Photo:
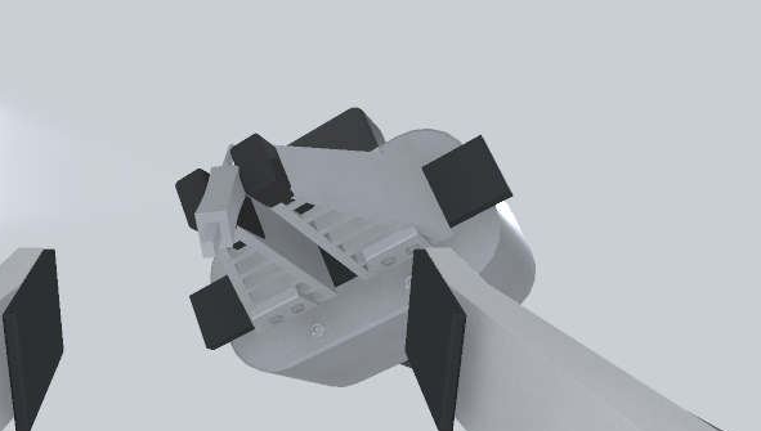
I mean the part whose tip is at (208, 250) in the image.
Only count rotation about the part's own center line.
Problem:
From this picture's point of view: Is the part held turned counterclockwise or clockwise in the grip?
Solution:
Clockwise
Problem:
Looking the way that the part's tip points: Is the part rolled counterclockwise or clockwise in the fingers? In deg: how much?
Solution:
Counterclockwise, 25.3°
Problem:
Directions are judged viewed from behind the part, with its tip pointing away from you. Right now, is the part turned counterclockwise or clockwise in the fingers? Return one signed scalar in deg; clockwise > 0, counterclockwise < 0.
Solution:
-25.3
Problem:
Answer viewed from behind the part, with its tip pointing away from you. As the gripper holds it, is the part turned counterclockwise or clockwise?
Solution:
Counterclockwise
